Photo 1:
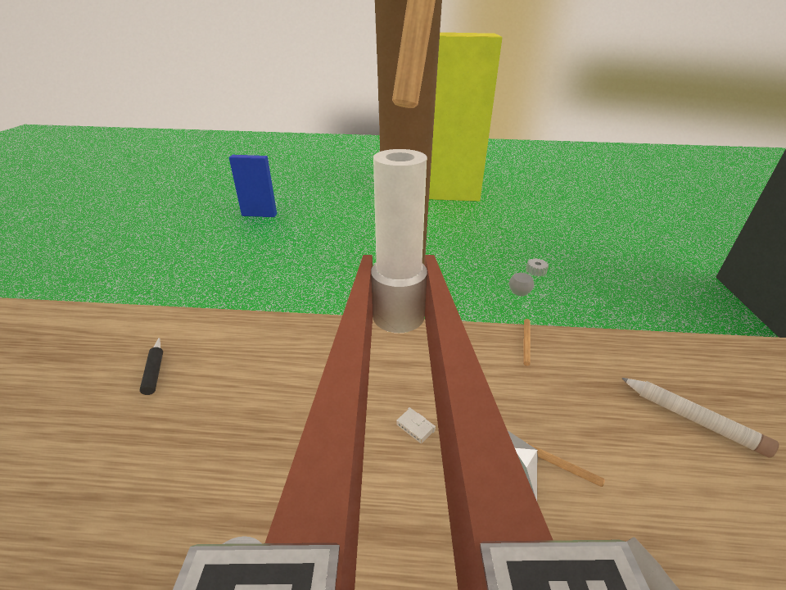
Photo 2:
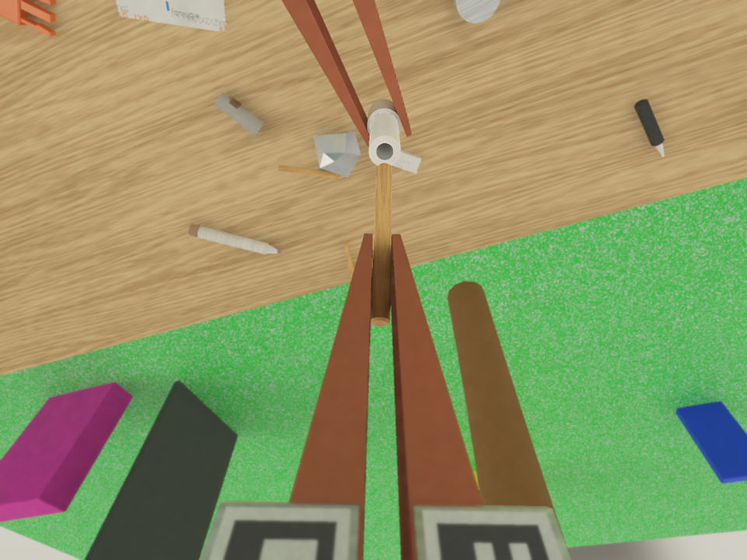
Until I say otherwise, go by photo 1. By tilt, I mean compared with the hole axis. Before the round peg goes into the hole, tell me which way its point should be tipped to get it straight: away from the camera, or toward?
Away
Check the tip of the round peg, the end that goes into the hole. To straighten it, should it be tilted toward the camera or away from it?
Away from it
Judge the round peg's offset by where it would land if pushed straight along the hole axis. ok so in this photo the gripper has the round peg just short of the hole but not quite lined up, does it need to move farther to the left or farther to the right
farther to the left
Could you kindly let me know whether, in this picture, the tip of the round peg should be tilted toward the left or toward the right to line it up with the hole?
The tip should be tilted toward the right.
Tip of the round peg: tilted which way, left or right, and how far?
9° to the left
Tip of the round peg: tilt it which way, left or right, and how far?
9° to the right
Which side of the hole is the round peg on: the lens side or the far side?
the far side
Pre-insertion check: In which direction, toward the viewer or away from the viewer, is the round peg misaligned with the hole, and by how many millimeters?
Away from the viewer, 1.8 mm
